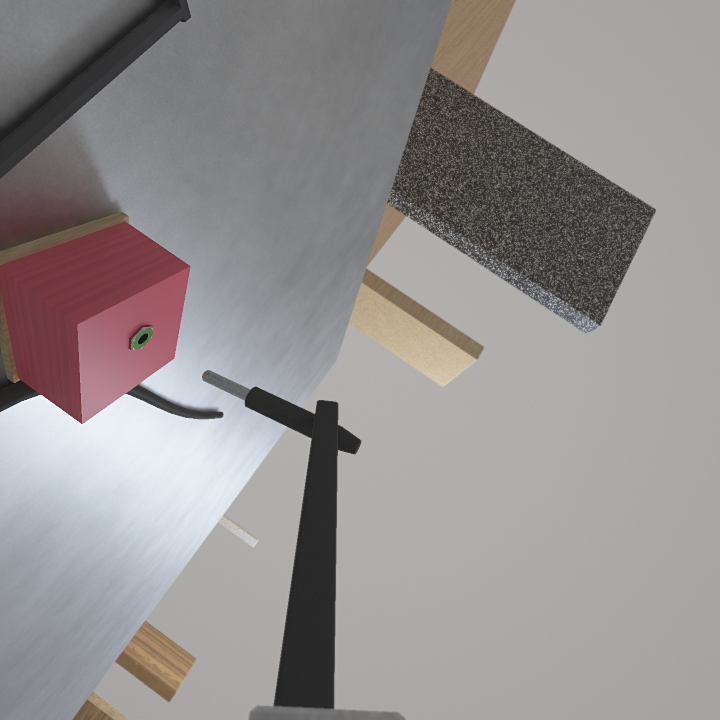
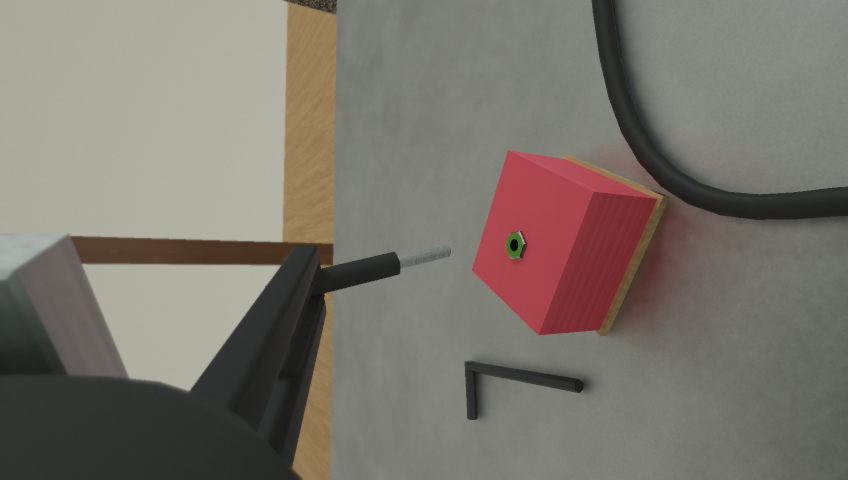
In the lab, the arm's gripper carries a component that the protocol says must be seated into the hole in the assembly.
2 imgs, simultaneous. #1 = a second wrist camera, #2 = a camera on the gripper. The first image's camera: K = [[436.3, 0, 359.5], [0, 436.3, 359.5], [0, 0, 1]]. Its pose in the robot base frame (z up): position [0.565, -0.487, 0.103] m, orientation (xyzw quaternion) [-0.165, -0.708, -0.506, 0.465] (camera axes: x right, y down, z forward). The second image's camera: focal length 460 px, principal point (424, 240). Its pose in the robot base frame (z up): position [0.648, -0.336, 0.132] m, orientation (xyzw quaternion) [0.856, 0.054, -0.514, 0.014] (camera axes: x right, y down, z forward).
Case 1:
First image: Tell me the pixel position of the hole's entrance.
(143, 338)
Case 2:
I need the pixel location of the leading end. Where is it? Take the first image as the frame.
(205, 374)
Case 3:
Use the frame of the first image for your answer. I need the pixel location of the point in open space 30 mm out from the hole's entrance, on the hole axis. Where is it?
(215, 389)
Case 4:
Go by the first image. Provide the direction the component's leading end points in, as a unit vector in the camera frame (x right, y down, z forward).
[-0.90, -0.38, 0.23]
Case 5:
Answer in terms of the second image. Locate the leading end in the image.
(449, 250)
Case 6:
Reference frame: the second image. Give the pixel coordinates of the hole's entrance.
(514, 245)
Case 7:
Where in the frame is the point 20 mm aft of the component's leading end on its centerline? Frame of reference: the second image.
(389, 264)
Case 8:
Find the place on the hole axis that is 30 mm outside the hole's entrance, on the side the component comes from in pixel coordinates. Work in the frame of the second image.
(437, 242)
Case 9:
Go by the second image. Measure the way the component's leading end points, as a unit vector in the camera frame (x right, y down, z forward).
[0.91, -0.21, 0.36]
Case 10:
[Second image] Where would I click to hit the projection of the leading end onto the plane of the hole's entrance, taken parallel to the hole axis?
(511, 251)
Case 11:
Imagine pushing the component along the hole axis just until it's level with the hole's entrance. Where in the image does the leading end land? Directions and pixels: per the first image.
(144, 332)
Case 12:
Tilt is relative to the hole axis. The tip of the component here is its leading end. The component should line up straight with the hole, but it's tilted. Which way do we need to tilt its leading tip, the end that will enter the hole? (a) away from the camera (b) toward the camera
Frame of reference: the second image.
a
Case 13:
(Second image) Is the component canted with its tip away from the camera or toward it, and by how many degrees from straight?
Tip toward the camera, 6.3°
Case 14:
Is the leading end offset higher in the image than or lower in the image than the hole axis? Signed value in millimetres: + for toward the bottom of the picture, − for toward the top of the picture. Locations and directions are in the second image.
2
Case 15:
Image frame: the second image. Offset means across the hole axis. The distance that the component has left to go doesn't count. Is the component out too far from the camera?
Yes
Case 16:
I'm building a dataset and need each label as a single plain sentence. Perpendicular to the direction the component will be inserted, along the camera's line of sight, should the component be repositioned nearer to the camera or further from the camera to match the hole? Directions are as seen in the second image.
It should be repositioned nearer to the camera.
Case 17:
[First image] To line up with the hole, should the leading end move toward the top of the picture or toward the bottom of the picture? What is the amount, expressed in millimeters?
2 mm down
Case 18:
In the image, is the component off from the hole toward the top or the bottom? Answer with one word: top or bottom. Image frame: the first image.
top
